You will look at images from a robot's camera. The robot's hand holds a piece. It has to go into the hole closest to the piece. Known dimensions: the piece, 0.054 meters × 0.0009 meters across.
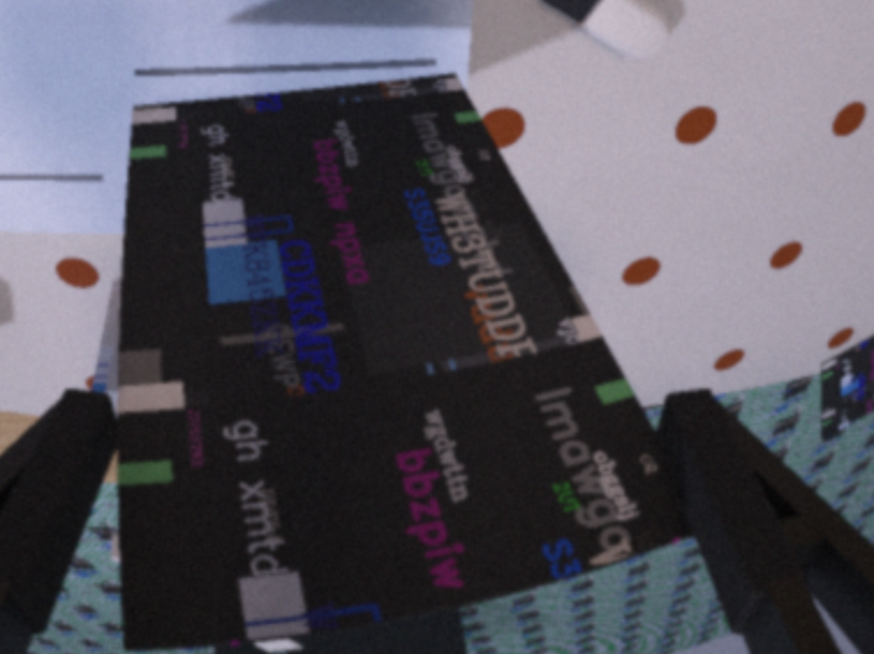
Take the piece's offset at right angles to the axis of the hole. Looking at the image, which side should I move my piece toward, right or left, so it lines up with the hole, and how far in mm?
Left, 2.1 mm
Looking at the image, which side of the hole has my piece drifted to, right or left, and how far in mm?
Right, 2.1 mm
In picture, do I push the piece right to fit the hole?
No
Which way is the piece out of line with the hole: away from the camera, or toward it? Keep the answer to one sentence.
It is out of line toward the camera.
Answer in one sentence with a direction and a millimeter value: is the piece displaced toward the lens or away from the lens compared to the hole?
It is displaced 2.8 mm toward the lens.
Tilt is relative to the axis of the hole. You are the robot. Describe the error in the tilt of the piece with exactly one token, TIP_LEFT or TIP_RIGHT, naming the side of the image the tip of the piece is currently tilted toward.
TIP_LEFT
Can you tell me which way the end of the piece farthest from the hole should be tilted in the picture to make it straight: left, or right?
Left
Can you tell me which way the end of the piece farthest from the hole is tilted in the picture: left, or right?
Right
